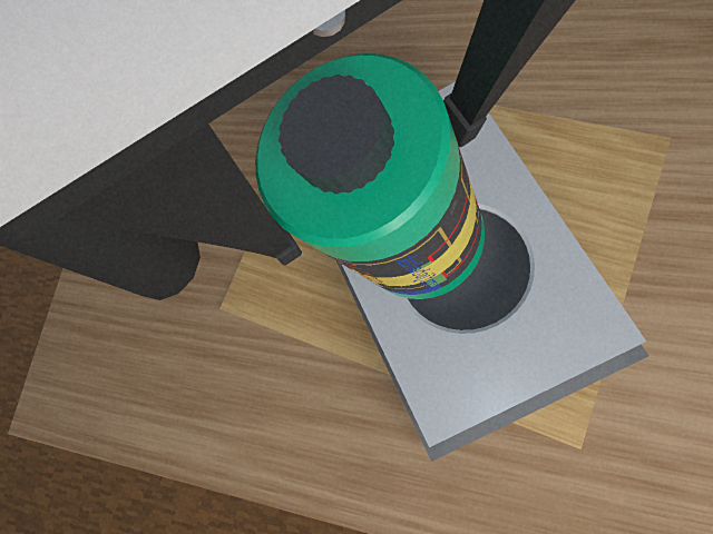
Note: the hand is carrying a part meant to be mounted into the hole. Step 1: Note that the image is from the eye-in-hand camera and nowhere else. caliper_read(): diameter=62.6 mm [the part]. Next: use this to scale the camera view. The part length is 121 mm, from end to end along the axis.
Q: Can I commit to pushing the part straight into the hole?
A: Not yet. Swing the part's rear end 5° right and 3° away from the camera, pivoting on its lower end. Shift the part 15.9 mm right and 12.1 mm toward the camera. Then guide it straight in.
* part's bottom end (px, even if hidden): (420, 237)
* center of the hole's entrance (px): (462, 265)
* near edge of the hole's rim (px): (483, 326)
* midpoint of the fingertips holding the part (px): (370, 184)
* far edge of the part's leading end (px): (404, 186)
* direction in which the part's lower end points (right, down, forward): [0.33, 0.20, 0.92]
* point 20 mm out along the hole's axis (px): (460, 254)
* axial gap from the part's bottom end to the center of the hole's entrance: 28.5 mm
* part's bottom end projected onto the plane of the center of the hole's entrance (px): (427, 254)
